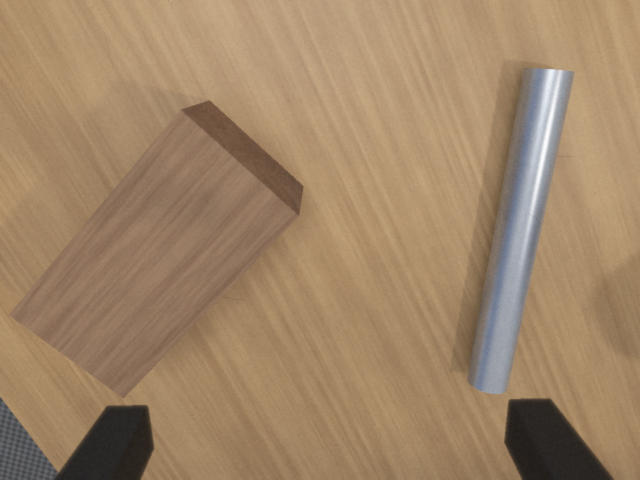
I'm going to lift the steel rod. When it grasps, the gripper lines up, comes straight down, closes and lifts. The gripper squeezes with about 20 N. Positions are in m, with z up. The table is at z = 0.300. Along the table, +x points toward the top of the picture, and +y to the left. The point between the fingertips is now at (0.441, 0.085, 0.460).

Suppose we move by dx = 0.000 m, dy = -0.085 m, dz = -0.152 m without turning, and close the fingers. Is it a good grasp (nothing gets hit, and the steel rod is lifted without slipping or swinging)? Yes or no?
Yes
